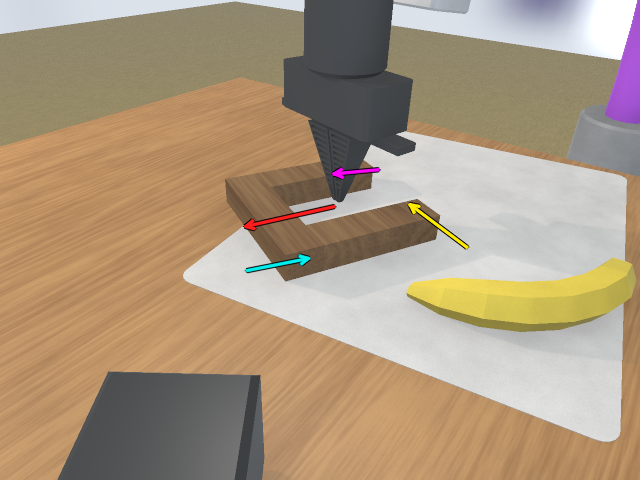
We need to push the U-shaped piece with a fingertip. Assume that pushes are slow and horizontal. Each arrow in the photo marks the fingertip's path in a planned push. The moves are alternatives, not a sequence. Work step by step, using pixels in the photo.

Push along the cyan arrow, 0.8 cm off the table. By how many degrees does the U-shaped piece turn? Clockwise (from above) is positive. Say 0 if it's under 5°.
Center of mass: (315, 210)
Path: (247, 270) to (308, 258)
Looking along the push, its line passes 5.4 cm right of the center of mass.
Pushing on the right turns it counterclockwise.
Answer: -12

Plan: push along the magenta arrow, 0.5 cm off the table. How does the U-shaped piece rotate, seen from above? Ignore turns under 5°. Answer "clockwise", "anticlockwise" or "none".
Center of mass: (315, 210)
Path: (378, 169) to (334, 173)
Looking along the push, its line passes 6.7 cm right of the center of mass.
Pushing on the right turns it counterclockwise.
Answer: anticlockwise

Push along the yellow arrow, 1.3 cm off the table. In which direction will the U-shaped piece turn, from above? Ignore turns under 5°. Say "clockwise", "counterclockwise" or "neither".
Center of mass: (315, 210)
Path: (466, 247) to (410, 204)
Looking along the push, its line passes 6.6 cm right of the center of mass.
Pushing on the right turns it counterclockwise.
Answer: counterclockwise
